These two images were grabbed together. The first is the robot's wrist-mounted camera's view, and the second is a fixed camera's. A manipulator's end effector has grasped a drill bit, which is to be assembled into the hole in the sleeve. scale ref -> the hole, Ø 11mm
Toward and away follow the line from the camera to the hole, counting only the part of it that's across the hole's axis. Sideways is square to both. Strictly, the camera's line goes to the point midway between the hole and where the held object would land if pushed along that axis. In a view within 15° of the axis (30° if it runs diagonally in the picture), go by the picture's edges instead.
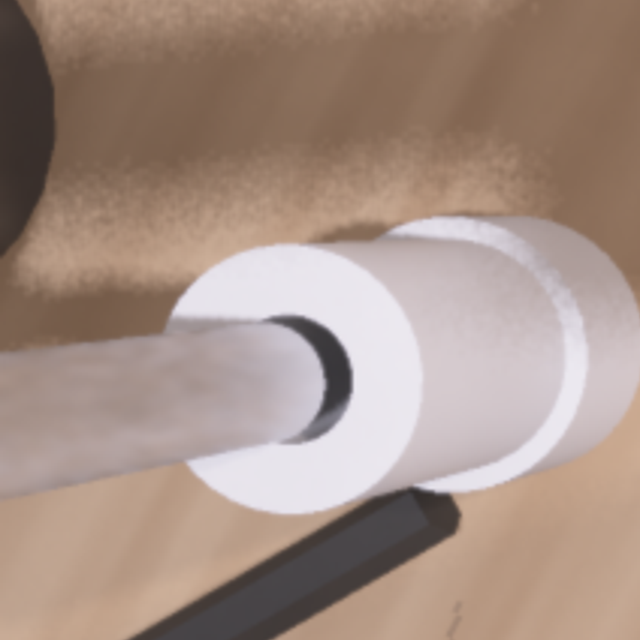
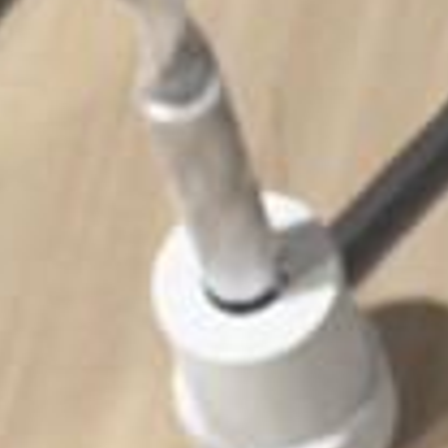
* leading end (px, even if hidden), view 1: (271, 381)
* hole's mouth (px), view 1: (288, 379)
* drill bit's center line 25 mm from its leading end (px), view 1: (56, 417)
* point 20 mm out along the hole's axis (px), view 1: (127, 404)
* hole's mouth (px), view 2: (245, 276)
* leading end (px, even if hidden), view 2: (242, 267)
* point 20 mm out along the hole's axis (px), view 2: (218, 197)
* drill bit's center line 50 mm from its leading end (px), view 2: (170, 56)
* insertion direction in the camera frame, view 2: [0.01, 0.60, 0.80]
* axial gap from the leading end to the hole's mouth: 2.4 mm
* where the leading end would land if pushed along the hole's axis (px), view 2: (245, 276)
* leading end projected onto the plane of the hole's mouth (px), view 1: (288, 379)
